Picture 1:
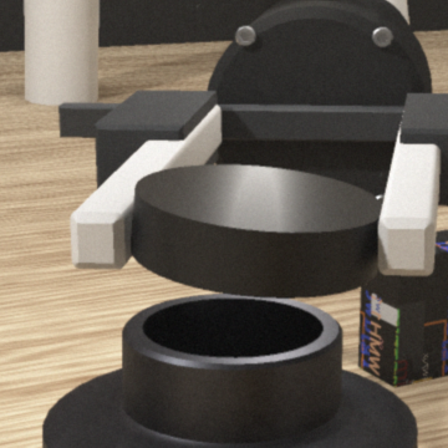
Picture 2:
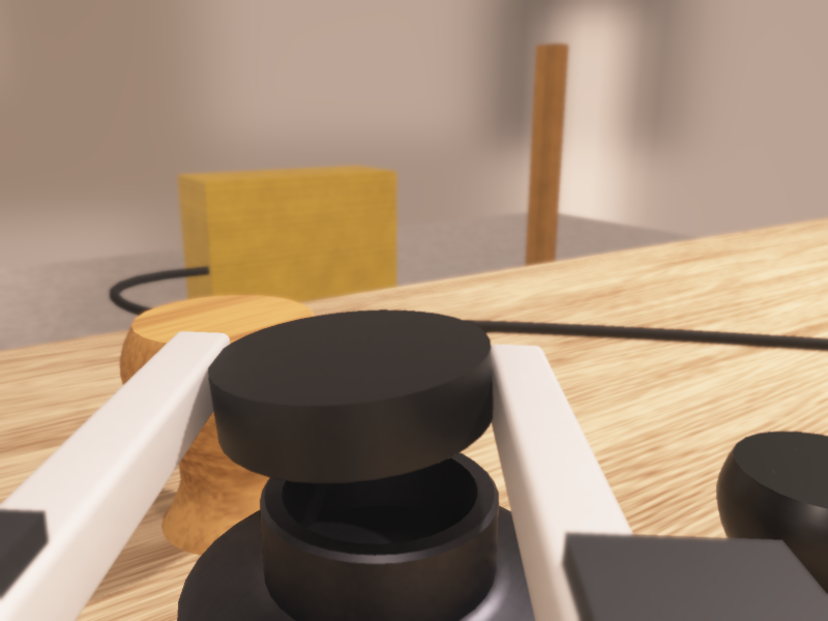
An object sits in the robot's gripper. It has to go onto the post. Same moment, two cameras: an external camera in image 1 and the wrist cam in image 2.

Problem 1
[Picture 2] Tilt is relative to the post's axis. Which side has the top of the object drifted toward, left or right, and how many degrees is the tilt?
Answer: Left, 4°
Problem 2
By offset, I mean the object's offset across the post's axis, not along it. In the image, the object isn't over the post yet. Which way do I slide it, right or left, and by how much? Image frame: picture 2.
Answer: Right, 4 mm
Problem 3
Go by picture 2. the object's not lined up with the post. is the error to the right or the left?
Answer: to the left
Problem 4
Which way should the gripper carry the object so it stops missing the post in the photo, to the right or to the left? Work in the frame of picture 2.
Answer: It should carry it to the right.
